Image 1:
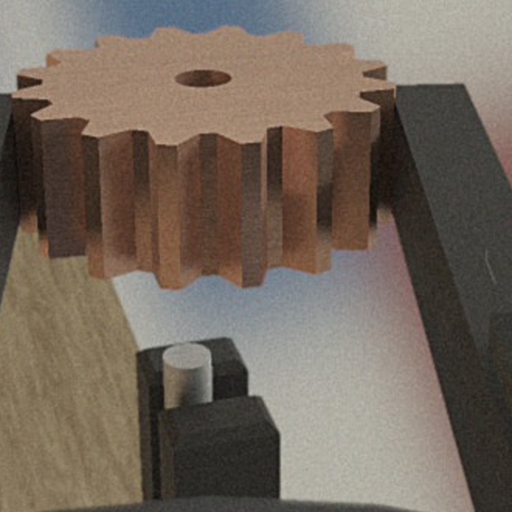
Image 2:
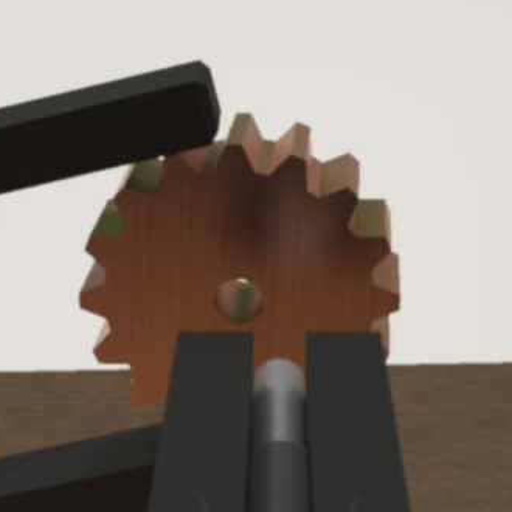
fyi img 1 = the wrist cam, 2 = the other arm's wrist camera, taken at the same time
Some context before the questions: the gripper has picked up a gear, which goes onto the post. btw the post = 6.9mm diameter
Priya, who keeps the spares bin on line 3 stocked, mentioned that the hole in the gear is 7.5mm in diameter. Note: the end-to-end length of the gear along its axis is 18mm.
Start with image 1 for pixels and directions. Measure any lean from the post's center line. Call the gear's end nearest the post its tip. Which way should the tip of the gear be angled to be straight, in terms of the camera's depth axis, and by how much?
Away from the camera, 3°

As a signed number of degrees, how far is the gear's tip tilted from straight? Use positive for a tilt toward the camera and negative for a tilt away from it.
+3°

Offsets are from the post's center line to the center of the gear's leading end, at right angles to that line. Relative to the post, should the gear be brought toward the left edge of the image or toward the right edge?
It should be brought toward the left edge.

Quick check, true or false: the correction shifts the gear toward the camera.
False

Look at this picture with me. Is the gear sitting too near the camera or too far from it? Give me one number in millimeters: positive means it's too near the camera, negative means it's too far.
+5.7 mm
